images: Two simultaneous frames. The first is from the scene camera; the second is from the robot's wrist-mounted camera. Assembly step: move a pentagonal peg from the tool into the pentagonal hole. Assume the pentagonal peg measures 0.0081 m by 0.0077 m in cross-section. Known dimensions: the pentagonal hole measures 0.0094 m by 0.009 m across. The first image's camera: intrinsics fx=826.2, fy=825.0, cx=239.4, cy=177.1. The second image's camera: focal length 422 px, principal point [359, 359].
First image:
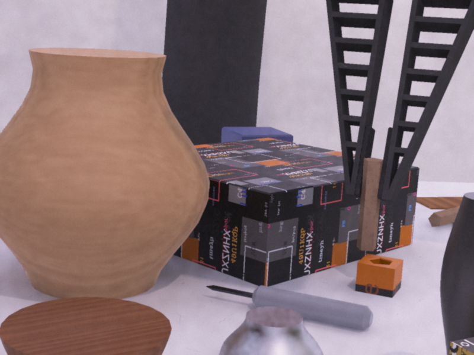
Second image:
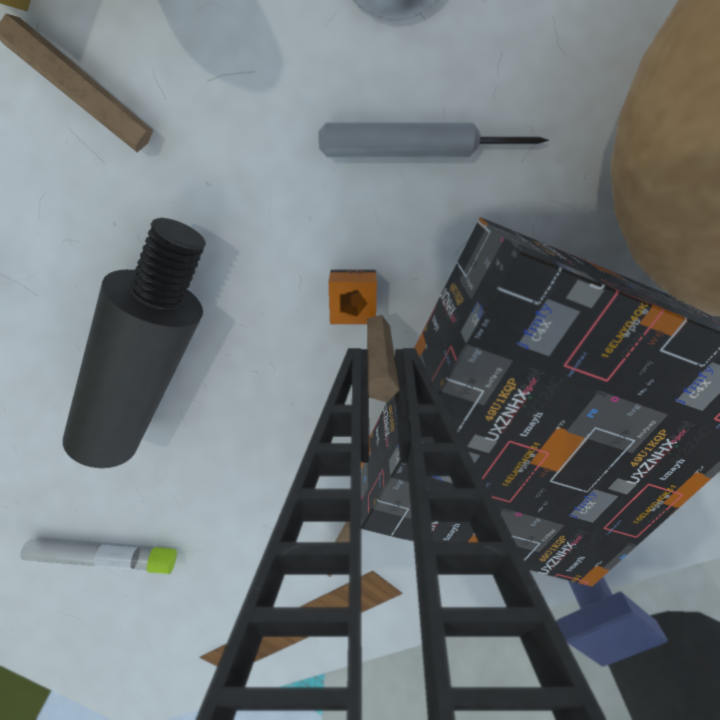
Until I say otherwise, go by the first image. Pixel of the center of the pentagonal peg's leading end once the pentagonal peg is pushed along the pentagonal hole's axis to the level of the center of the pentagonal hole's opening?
[365, 253]
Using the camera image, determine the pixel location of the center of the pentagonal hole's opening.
[380, 261]
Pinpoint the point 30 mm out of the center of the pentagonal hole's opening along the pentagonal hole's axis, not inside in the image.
[387, 190]
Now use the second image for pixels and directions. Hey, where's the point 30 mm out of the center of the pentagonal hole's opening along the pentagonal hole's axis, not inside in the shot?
[351, 348]
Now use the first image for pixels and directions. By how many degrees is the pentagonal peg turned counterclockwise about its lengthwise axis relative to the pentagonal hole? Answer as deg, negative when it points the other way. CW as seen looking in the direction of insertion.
-1
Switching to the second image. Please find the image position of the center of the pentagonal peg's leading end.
[377, 325]
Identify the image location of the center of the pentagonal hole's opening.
[352, 303]
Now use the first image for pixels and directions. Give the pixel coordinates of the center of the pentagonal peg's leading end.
[366, 248]
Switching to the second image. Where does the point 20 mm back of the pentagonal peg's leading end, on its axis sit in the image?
[379, 354]
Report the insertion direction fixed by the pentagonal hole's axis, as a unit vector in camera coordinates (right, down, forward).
[0.00, -0.50, 0.86]
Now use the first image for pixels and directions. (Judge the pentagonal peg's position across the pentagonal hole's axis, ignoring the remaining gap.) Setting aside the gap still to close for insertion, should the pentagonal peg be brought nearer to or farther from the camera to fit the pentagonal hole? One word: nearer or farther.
nearer
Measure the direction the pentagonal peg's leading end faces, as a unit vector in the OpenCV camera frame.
[-0.05, 0.97, 0.22]
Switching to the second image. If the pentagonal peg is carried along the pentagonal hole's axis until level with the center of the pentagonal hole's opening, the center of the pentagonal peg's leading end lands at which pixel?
[377, 322]
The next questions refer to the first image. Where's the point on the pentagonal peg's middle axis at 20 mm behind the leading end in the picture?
[370, 202]
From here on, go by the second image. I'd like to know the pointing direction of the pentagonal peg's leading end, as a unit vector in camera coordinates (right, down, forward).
[0.00, -0.49, 0.87]
